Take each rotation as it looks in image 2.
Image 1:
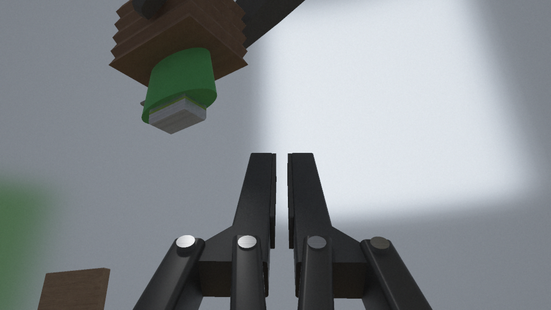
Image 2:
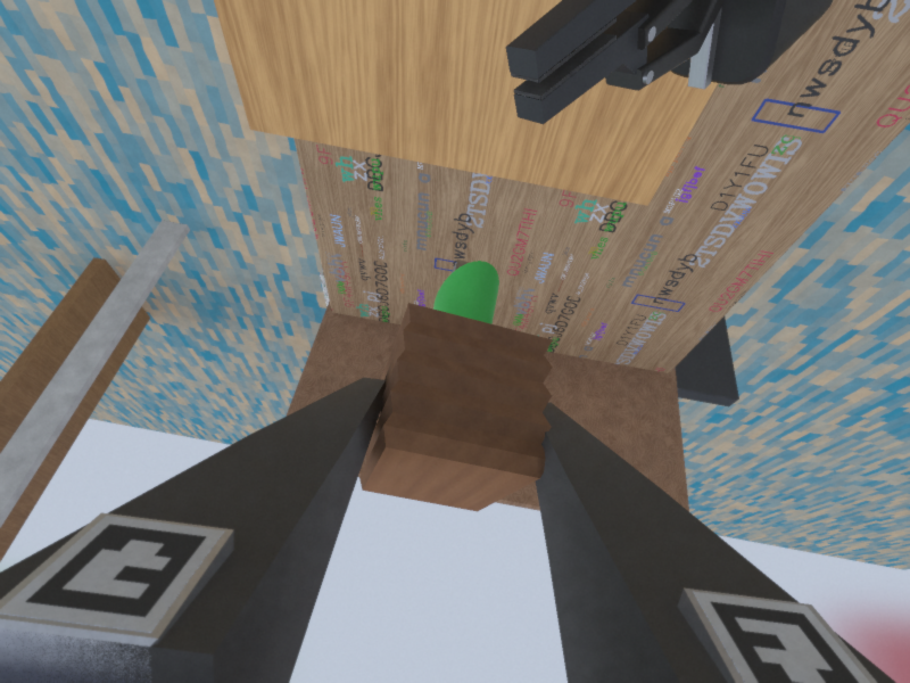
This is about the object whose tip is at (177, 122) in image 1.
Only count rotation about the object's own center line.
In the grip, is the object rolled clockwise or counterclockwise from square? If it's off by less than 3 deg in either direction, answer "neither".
clockwise
